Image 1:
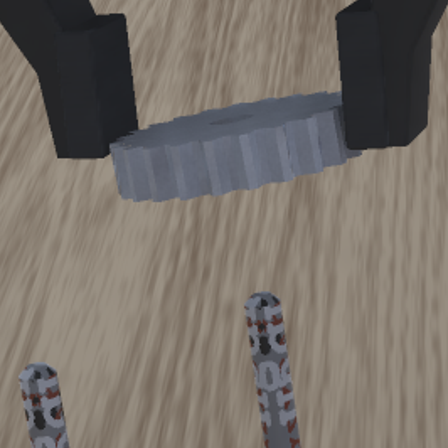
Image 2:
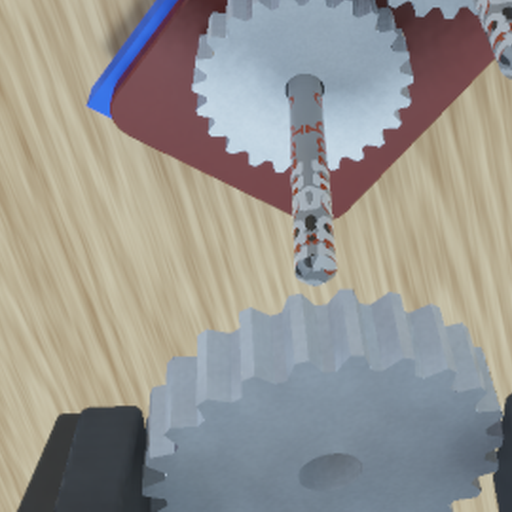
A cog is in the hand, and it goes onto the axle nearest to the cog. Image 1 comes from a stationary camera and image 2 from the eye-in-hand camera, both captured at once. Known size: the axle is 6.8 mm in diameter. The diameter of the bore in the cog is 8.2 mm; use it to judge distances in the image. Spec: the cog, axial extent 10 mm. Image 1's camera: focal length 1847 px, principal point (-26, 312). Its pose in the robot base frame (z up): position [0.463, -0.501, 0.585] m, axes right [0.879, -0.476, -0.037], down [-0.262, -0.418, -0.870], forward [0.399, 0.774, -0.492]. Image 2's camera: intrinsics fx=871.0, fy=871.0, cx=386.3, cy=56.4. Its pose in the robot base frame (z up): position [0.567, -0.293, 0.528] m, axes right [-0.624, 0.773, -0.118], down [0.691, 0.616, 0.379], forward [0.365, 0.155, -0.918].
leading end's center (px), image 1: (241, 170)
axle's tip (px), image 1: (261, 294)
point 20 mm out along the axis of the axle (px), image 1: (246, 190)
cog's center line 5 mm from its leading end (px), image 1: (236, 144)
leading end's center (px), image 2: (322, 405)
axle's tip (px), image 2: (316, 277)
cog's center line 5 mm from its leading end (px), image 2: (326, 439)
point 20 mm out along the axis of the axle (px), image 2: (323, 386)
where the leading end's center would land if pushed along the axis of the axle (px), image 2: (314, 270)
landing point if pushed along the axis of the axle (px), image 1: (259, 296)
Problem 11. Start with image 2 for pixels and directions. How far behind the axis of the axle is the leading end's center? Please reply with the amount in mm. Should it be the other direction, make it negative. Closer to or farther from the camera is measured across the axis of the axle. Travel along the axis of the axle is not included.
-1.6
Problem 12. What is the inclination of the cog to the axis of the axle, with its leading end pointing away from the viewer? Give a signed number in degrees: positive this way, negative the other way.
-1
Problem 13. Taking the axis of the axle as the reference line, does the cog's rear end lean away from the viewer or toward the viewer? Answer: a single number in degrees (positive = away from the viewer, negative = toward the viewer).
1
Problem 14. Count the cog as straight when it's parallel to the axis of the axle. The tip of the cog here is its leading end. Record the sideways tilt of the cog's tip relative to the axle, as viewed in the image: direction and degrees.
Left, 3°
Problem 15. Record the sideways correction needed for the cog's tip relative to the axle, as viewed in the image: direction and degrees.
Right, 3°
